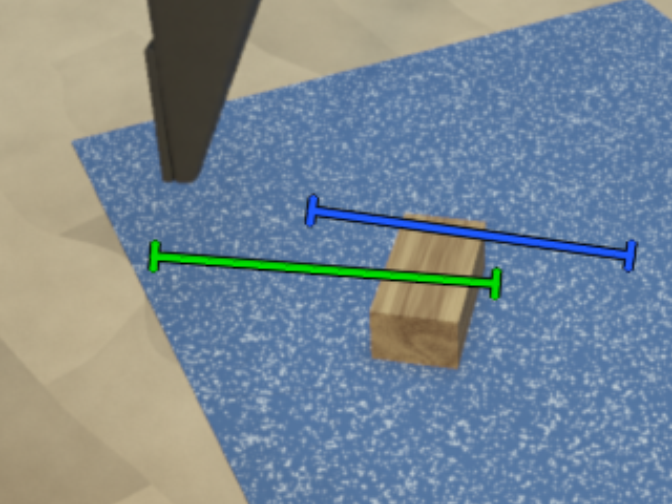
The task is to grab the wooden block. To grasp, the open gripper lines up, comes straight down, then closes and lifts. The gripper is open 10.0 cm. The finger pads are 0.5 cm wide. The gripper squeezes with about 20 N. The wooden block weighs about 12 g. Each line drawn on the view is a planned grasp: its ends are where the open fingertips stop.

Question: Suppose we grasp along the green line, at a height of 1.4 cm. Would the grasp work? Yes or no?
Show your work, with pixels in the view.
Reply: Open fingertips: [154, 256] and [495, 283]
Way in: clear.
The fingers overlap it by 0.3 cm from their tips.
Width at the pads: 2.4 cm
Once gripped, the pads press on it head-on.
Weight: about 12 g
Center of mass: [430, 287], 0.2 cm horizontally from the middle of where it's gripped
The pads can hold that.
Answer: Yes
